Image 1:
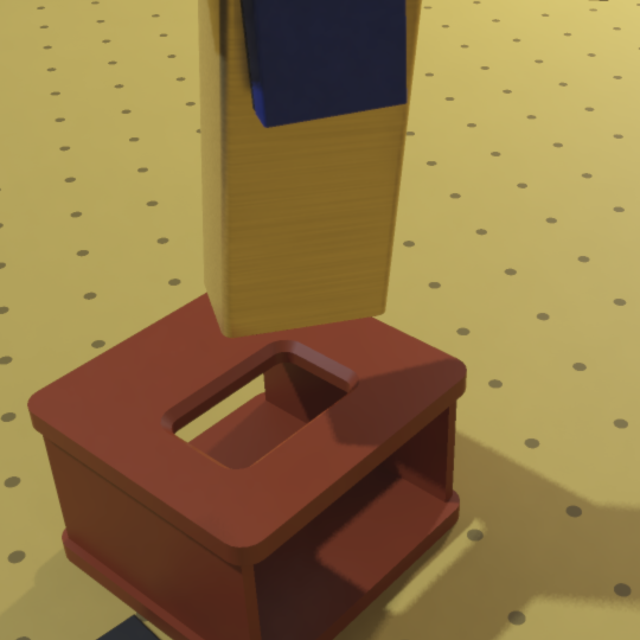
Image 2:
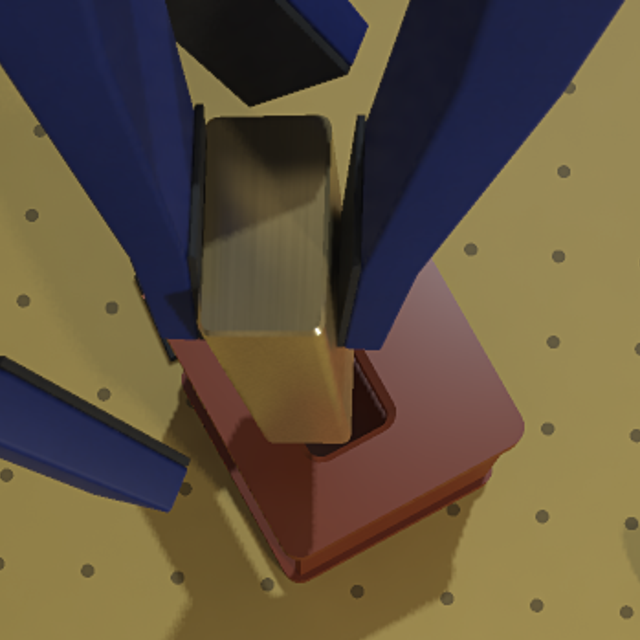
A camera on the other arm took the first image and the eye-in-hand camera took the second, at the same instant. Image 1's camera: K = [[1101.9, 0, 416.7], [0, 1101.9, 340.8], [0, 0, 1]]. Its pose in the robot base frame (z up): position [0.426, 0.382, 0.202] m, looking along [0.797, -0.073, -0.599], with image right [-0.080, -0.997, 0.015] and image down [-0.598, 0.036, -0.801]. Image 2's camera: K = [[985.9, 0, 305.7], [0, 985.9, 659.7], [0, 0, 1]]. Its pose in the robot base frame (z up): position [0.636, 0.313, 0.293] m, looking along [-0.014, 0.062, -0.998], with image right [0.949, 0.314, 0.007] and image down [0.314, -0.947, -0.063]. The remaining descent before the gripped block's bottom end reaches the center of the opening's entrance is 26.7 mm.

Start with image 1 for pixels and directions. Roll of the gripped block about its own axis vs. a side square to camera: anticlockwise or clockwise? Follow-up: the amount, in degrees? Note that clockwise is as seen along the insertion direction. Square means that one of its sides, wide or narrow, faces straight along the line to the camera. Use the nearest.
17 degrees anticlockwise

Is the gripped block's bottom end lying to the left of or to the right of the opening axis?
Right

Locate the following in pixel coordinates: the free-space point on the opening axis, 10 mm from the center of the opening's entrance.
[259, 363]

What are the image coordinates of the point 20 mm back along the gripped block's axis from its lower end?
[298, 217]

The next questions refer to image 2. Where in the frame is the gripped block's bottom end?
[309, 369]

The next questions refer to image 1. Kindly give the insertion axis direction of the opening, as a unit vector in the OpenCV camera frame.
[-0.01, 0.80, 0.60]

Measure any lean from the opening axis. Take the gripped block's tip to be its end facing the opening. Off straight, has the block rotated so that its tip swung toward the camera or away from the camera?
Away from the camera

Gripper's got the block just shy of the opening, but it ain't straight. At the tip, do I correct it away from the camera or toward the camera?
Toward

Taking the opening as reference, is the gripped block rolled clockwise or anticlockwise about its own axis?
Clockwise

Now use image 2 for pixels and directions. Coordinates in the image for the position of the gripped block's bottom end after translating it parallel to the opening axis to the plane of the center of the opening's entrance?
[308, 406]

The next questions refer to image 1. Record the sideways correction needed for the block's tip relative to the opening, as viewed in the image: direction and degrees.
Right, 5°

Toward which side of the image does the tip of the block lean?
Left

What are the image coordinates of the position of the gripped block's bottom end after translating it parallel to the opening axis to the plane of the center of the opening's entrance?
[300, 398]

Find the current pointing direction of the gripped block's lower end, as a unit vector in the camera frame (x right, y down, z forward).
[-0.11, 0.75, 0.65]

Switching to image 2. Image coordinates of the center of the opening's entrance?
[319, 376]

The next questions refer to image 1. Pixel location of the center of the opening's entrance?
[262, 399]

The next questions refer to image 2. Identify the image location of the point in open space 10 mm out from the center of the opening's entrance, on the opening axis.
[320, 362]

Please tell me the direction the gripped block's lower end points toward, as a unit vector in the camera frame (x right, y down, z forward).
[0.10, 0.01, 1.00]

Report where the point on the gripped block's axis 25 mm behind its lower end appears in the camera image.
[298, 332]

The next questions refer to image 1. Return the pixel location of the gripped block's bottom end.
[294, 298]

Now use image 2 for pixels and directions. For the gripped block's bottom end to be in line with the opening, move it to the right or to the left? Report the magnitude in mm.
2.4 mm right
